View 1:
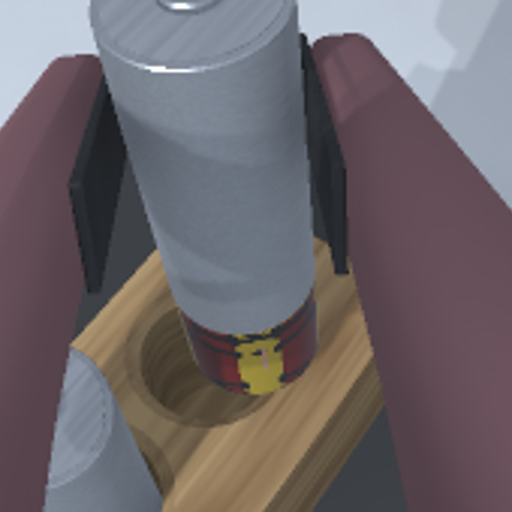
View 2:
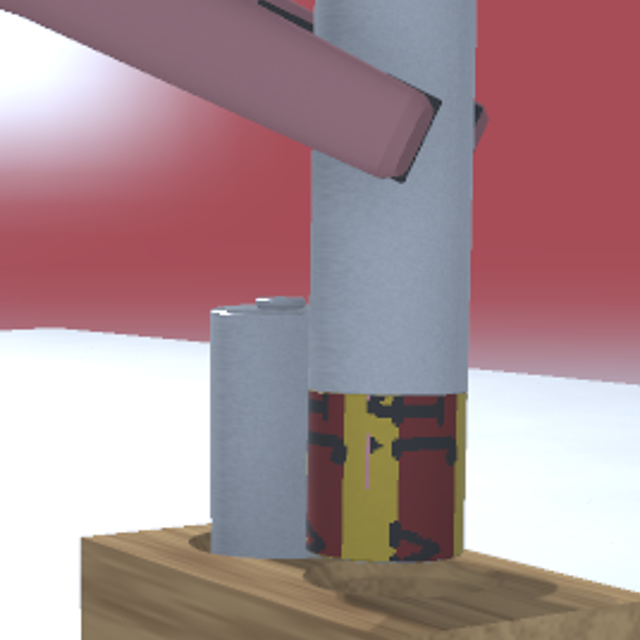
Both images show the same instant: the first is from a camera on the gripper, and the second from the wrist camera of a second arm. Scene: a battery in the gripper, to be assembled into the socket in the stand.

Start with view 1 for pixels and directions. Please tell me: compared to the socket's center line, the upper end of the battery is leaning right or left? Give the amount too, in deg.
Left, 2°
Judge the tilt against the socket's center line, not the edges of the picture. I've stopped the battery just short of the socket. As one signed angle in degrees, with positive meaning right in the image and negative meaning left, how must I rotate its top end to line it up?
2°
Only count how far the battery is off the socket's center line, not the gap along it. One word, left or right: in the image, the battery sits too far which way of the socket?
right
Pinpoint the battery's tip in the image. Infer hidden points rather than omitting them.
[254, 337]
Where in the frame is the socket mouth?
[206, 351]
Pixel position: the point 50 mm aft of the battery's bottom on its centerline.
[211, 106]
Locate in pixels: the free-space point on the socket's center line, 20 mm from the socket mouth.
[192, 283]
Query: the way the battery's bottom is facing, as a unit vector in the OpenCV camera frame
[0.07, 0.72, 0.69]
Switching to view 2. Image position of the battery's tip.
[384, 552]
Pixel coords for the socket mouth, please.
[403, 576]
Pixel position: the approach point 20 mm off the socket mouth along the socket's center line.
[405, 409]
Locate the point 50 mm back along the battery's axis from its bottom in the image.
[393, 115]
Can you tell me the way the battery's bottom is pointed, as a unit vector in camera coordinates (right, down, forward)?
[-0.02, 1.00, 0.09]
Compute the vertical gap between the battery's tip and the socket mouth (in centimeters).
0.42 cm
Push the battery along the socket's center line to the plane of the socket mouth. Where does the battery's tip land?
[384, 587]
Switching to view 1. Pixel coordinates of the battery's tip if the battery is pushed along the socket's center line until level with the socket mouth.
[255, 349]
